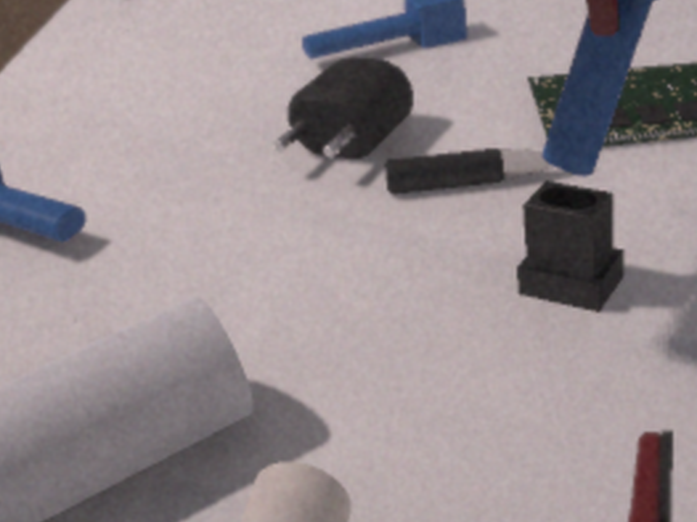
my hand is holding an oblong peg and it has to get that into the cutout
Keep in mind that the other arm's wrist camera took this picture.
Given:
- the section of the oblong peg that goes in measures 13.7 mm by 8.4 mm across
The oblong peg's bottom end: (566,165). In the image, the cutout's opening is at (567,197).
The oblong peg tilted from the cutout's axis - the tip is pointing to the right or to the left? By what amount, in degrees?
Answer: 19° left

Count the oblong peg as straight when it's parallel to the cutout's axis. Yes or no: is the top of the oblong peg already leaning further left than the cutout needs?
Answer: no

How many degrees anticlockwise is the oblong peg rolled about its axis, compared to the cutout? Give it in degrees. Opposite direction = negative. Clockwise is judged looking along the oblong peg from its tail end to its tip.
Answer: 3

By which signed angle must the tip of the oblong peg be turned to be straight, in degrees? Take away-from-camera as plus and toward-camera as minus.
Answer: +4°

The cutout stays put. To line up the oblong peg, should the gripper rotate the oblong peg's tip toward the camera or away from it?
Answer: Rotate the tip 4° away from the camera.

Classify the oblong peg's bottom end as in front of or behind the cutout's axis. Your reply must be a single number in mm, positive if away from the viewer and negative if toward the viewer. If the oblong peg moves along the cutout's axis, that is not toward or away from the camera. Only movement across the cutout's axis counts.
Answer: 0.0

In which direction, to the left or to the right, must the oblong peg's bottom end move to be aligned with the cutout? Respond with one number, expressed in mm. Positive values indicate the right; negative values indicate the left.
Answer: 0.0

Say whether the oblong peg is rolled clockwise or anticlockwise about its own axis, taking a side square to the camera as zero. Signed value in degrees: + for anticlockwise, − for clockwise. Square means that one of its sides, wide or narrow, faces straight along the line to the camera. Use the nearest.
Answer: -13

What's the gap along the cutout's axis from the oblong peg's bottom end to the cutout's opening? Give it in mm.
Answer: 9.1 mm

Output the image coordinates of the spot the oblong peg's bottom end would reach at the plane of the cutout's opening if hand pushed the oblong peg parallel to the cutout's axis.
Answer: (568,197)
